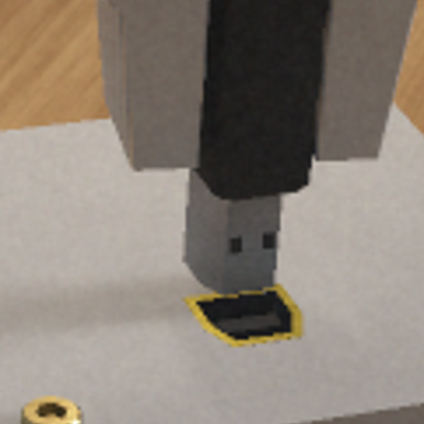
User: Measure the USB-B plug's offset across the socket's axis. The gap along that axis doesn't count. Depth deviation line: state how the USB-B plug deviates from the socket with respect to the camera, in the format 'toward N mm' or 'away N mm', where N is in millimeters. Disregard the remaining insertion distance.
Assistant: away 4.0 mm
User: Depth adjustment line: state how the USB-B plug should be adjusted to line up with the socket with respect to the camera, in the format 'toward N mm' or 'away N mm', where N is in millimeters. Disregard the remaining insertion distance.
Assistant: toward 4.0 mm
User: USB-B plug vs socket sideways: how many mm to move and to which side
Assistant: 1.9 mm, right
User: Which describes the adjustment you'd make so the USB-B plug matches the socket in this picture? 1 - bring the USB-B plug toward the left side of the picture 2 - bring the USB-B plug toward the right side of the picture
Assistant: 2
